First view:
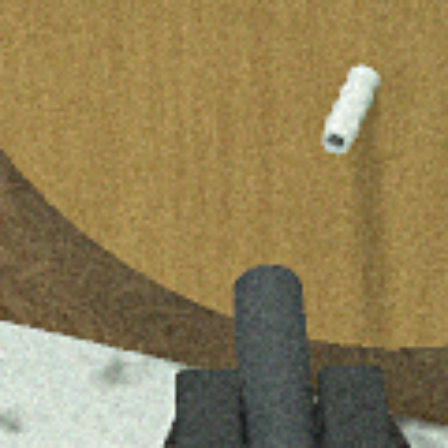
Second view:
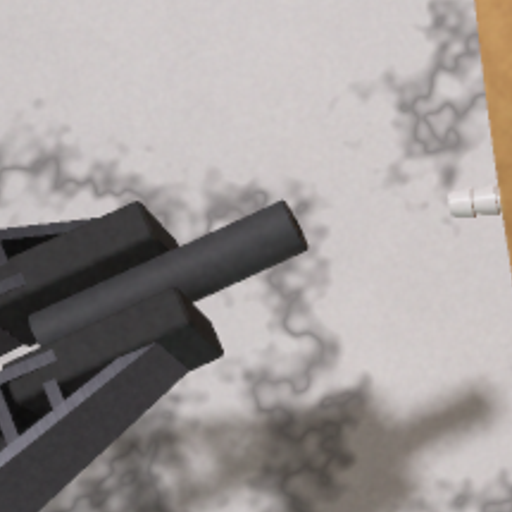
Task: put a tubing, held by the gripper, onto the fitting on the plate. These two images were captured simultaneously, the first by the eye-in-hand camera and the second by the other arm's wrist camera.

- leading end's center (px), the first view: x=267, y=288
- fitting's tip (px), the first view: x=335, y=142
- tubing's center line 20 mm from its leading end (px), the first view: x=277, y=413
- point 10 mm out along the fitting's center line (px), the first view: x=314, y=189
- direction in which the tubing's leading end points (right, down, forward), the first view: [-0.01, -0.74, 0.67]
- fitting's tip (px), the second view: x=450, y=204
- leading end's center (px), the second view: x=296, y=224
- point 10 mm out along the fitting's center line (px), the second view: x=384, y=211
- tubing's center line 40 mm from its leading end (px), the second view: x=56, y=334
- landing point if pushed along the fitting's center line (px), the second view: x=455, y=207
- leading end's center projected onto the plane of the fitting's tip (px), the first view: x=322, y=167
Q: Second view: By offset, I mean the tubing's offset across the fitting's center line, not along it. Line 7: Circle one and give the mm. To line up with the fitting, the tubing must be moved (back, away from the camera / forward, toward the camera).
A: Forward, toward the camera, 5 mm
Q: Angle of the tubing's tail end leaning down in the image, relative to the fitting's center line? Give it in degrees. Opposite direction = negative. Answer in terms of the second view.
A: 18
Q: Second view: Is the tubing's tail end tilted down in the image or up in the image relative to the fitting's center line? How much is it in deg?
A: down, 18°
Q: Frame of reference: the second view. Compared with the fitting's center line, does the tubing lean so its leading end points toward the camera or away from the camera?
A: away
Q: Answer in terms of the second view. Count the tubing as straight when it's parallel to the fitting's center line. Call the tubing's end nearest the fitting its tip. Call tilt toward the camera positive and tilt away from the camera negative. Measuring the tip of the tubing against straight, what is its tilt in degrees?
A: -9°
